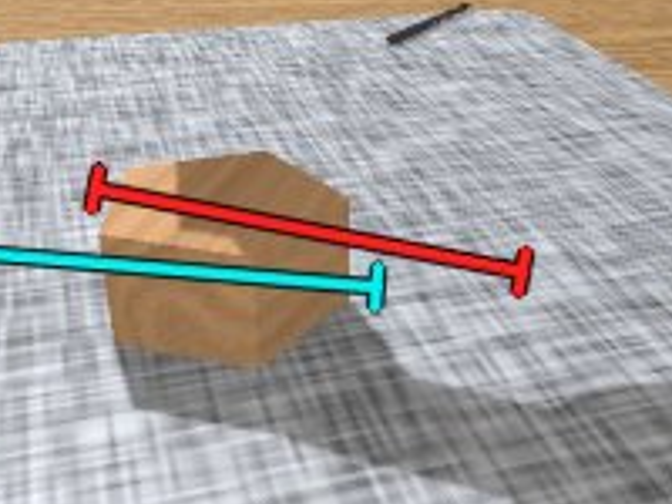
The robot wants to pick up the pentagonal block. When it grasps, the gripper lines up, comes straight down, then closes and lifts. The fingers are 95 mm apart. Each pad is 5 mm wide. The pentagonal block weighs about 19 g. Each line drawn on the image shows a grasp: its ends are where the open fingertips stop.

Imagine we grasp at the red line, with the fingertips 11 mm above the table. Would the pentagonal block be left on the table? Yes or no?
Yes
